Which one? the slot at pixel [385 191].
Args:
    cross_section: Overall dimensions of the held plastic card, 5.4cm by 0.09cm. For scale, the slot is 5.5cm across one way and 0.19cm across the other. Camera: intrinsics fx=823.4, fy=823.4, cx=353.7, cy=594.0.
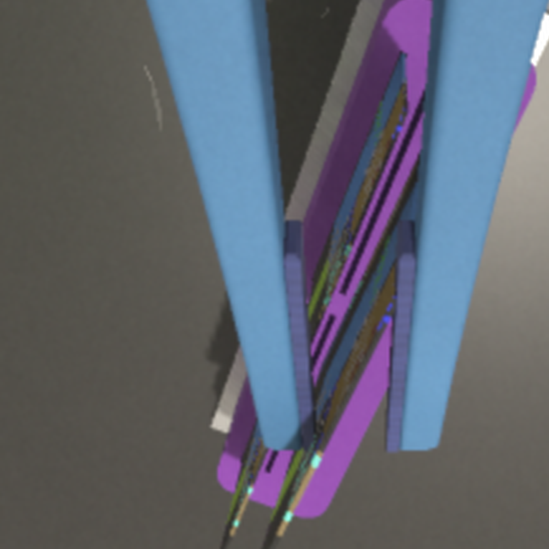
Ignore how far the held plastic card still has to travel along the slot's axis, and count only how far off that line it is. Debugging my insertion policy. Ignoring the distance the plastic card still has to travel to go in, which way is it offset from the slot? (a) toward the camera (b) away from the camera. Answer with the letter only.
b
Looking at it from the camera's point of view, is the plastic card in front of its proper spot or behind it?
behind
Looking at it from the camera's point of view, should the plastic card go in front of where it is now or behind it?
front
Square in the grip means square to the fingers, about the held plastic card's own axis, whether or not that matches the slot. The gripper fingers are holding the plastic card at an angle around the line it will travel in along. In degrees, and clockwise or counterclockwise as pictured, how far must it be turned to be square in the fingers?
24 degrees, counterclockwise
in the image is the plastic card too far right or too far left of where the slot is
too far left
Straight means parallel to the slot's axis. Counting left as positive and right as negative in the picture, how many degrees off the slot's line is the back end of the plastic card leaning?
4°
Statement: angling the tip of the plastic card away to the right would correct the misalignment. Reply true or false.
false
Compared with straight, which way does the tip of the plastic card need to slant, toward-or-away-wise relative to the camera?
Toward the camera
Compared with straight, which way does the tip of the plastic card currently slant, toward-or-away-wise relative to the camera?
Away from the camera
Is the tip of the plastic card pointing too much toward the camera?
No
